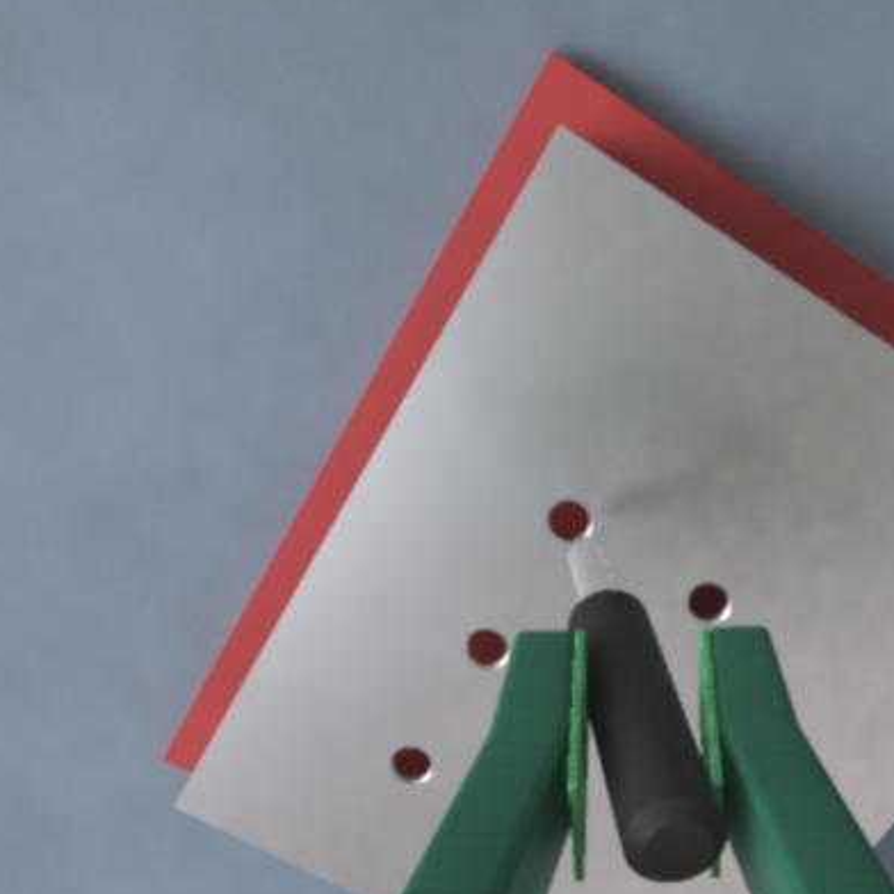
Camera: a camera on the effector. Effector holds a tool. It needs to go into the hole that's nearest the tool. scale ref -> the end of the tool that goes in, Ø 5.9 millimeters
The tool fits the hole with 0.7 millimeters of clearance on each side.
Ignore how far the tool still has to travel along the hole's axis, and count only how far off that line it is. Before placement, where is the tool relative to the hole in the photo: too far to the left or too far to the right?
It's too far to the right.

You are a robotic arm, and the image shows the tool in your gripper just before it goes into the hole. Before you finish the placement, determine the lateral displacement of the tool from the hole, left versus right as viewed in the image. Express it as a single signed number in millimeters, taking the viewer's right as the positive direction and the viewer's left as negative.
+2.1 mm

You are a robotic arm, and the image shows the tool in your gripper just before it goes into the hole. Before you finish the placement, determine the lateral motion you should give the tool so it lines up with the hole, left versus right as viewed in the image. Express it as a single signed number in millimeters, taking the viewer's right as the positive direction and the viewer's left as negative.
-2.1 mm

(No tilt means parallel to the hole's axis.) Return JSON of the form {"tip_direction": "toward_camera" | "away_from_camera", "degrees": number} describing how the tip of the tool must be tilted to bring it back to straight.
{"tip_direction": "away_from_camera", "degrees": 2}

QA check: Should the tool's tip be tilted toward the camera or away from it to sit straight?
The tip should be tilted 2° away from the camera.

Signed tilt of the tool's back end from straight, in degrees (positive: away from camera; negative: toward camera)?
+2°

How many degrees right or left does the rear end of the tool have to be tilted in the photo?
10° left.

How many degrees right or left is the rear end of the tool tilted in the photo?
10° right.

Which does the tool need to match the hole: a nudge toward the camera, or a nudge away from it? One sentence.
It needs a nudge away from the camera.
